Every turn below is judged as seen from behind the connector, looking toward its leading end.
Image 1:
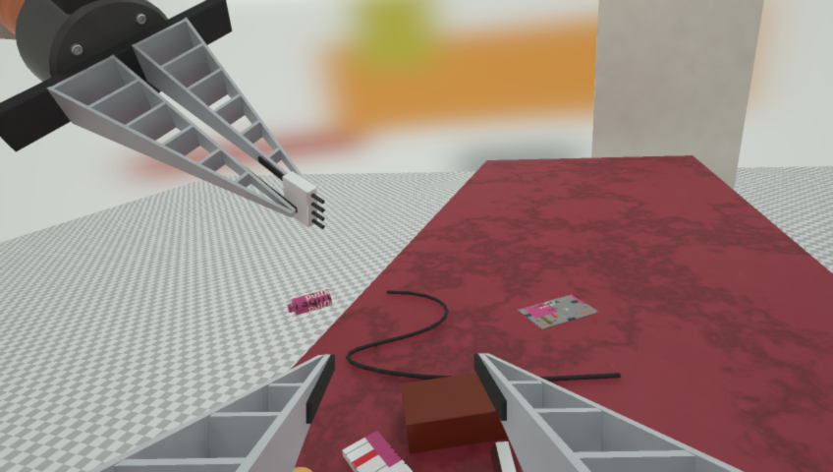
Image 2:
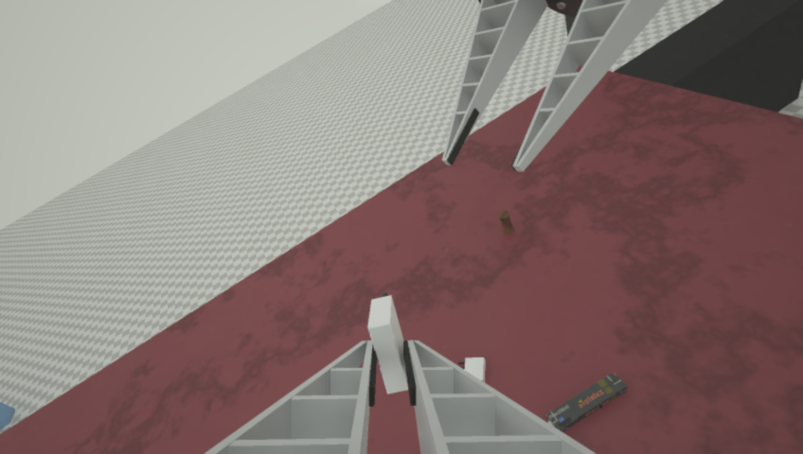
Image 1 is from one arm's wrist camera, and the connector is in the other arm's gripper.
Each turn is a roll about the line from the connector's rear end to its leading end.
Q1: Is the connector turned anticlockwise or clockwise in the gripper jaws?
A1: anticlockwise
